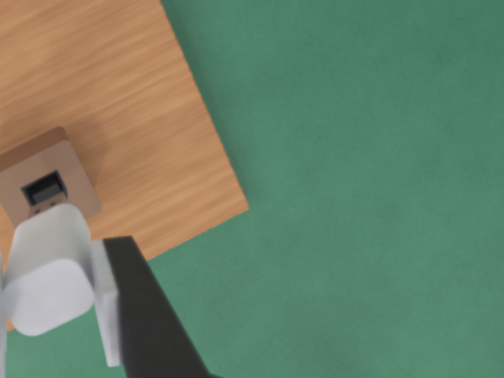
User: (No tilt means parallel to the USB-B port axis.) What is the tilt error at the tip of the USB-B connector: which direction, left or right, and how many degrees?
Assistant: Right, 6°
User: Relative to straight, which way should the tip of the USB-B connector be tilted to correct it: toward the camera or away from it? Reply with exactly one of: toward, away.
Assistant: toward
